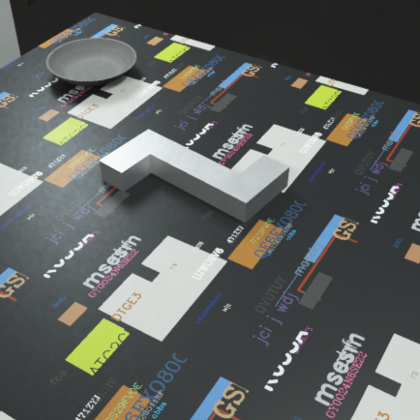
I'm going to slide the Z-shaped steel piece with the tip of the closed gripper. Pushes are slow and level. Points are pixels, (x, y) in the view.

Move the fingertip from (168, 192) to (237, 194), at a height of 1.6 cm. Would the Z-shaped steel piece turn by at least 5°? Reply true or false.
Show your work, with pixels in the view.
In the view, it goes mostly right.
The center of mass is at (193, 173).
The push's line passes below the center of mass.
Pushing right, below the center of mass, turns it counterclockwise.
Answer: true
